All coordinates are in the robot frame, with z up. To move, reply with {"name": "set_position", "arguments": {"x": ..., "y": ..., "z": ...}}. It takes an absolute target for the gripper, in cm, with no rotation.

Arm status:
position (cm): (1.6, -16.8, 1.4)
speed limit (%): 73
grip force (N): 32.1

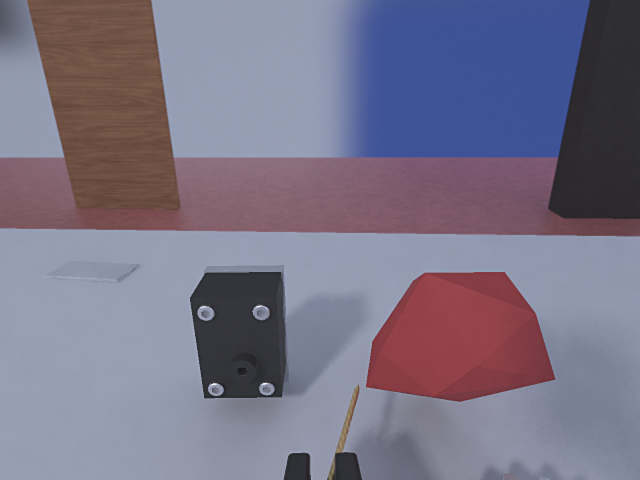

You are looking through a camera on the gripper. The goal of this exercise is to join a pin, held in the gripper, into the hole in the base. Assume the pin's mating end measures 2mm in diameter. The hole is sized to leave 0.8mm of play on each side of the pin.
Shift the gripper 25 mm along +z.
{"name": "set_position", "arguments": {"x": 1.6, "y": -16.8, "z": 3.9}}
